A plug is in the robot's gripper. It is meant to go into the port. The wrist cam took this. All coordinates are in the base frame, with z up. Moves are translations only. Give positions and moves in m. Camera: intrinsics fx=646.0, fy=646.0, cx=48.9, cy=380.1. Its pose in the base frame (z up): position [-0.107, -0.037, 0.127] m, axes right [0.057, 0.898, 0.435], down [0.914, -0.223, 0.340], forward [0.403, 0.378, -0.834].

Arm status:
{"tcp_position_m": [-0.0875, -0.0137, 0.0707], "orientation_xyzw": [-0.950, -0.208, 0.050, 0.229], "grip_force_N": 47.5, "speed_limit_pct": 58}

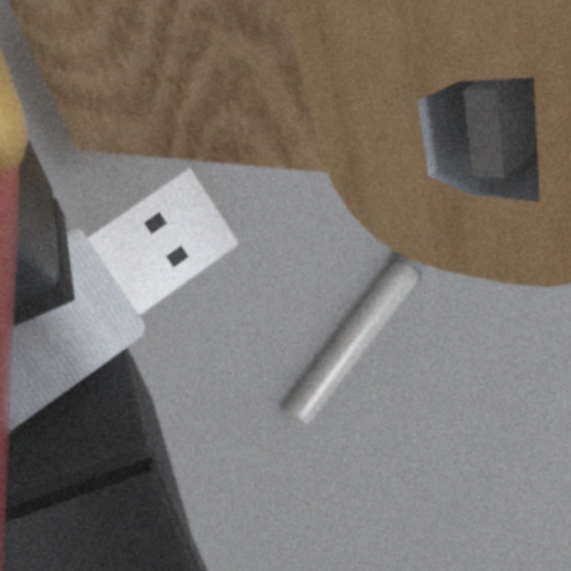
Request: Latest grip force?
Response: 47.5 N
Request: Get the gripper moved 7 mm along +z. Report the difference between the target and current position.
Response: [0.0000, 0.0000, 0.0070]
